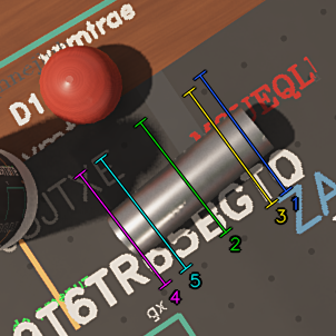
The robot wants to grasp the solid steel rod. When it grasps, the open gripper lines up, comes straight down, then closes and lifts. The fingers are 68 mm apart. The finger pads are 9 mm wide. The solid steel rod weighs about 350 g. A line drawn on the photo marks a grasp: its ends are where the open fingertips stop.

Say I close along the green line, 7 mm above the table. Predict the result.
It's held firmly, and lifts cleanly.
